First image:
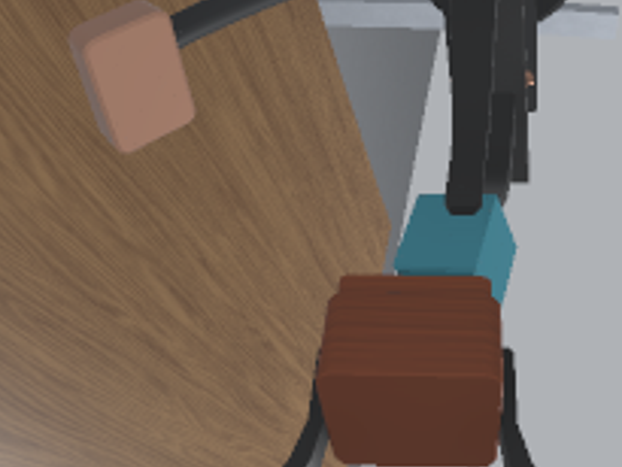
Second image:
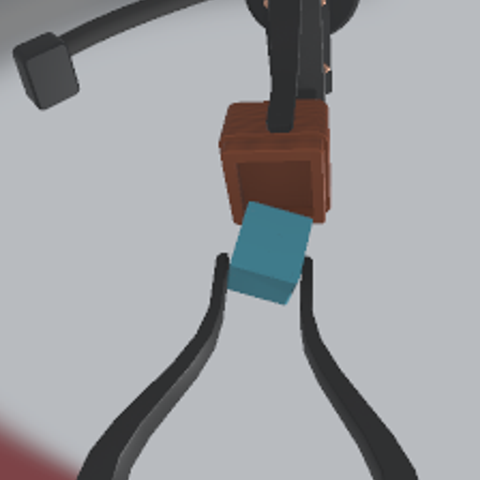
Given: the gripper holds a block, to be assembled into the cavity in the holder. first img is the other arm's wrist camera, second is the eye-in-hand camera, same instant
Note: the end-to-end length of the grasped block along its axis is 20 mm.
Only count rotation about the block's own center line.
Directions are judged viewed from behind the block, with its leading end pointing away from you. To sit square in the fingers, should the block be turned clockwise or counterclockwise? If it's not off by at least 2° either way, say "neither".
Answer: counterclockwise
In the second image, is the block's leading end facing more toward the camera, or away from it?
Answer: away
